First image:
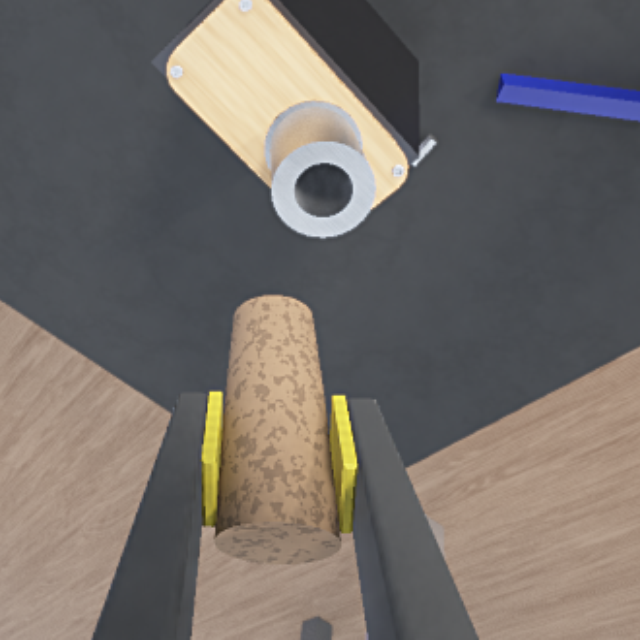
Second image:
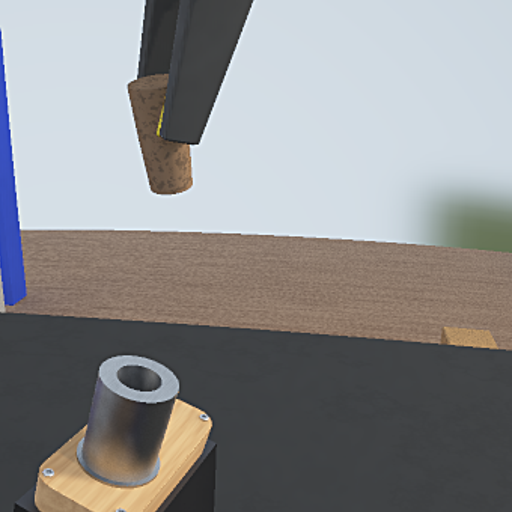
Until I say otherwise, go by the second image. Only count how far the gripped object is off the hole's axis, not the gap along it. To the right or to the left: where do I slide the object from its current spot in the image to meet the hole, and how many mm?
To the right, 5.0 mm

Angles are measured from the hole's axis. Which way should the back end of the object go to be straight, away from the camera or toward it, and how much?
Away from the camera, 10 degrees.

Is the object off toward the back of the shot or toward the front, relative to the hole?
Toward the back

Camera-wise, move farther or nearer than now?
Nearer

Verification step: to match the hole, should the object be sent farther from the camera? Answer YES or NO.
NO

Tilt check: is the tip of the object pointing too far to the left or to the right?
right
